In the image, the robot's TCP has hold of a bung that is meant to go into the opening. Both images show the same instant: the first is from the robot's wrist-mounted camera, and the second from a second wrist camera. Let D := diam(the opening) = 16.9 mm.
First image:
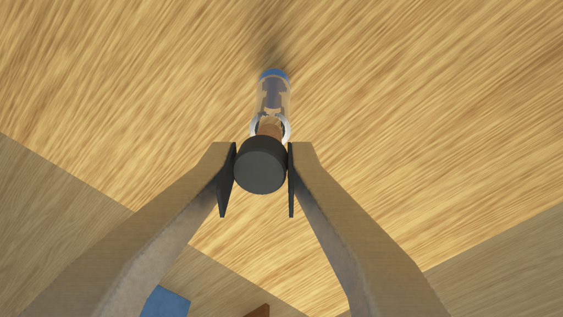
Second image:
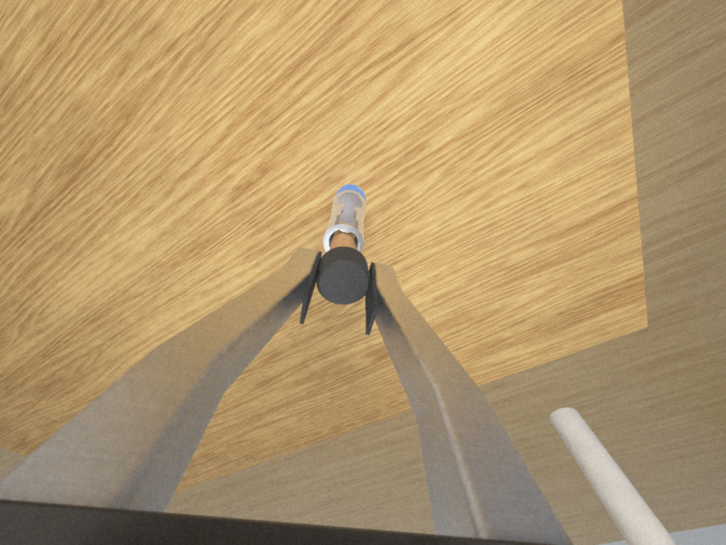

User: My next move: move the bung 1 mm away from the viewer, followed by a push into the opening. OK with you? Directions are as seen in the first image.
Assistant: No. That move goes the wrong way. Swing the bung's tail end 4.7° to the right, pivoting on its tip. Move the bung 1 mm toward the viewer. Then push it straight in.
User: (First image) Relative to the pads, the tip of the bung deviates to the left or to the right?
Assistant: Right
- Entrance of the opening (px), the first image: (269, 130)
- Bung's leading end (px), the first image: (270, 134)
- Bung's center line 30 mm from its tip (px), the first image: (261, 162)
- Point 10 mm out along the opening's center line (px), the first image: (269, 138)
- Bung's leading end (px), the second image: (342, 244)
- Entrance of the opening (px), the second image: (343, 243)
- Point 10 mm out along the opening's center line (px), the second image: (342, 250)
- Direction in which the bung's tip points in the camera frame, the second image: [-0.08, -0.53, 0.85]
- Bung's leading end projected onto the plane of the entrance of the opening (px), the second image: (343, 242)
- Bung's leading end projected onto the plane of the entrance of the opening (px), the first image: (270, 132)
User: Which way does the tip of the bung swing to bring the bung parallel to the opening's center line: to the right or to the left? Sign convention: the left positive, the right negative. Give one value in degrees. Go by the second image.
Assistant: -4.6
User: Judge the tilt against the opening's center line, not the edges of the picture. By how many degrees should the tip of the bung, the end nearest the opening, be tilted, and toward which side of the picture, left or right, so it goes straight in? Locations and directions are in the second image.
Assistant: 4.6° to the right
